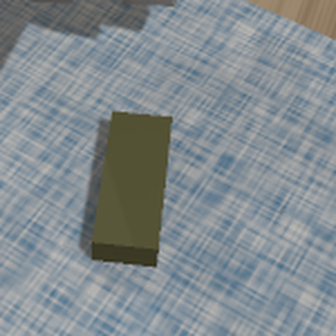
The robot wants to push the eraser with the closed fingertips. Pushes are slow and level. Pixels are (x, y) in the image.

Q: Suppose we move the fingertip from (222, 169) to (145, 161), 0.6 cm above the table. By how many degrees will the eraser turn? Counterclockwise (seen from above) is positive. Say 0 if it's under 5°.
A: 35
